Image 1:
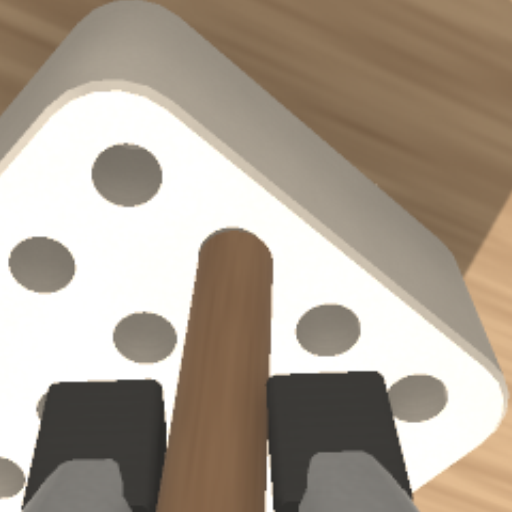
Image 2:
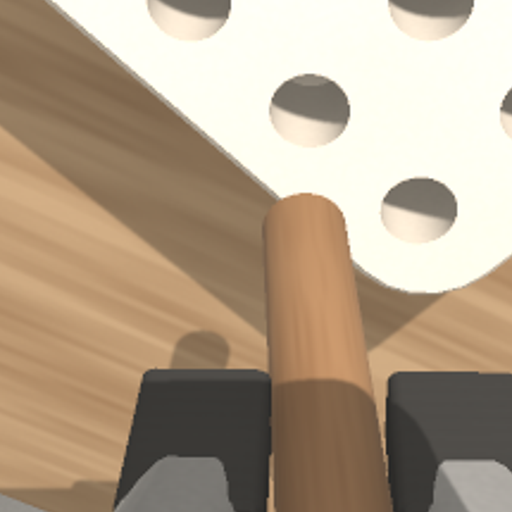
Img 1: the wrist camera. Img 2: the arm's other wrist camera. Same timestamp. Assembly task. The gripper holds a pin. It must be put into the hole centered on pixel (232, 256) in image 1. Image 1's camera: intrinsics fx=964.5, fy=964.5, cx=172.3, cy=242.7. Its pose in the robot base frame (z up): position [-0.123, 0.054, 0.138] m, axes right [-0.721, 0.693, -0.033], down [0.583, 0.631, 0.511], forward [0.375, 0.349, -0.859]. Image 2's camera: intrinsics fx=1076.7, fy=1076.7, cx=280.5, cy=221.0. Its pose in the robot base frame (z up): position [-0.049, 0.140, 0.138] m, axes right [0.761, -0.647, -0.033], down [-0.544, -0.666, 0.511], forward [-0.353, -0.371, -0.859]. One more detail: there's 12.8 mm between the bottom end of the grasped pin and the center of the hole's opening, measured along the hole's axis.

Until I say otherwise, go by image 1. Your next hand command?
Tilt the pin's tail end 4° to the right and 2° away from the viewer, pivoting on its tip. Move the pin 7 mm away from the viewer. Then push it straight in.
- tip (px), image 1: (235, 263)
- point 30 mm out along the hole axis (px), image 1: (238, 412)
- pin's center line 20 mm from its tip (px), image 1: (225, 369)
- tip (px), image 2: (304, 228)
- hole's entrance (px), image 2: (309, 111)
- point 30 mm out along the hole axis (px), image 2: (306, 264)
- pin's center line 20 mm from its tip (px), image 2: (317, 358)
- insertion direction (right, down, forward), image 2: [0.03, -0.51, 0.86]
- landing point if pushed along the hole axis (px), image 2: (305, 168)
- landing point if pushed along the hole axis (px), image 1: (233, 208)
